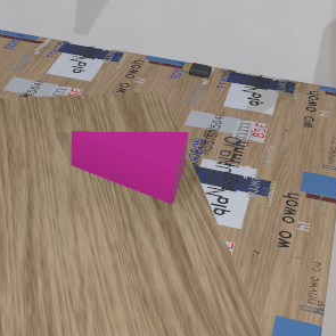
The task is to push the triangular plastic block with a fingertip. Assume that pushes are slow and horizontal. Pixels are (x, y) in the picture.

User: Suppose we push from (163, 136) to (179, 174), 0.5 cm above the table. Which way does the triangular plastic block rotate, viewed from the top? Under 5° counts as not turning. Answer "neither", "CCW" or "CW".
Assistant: CW
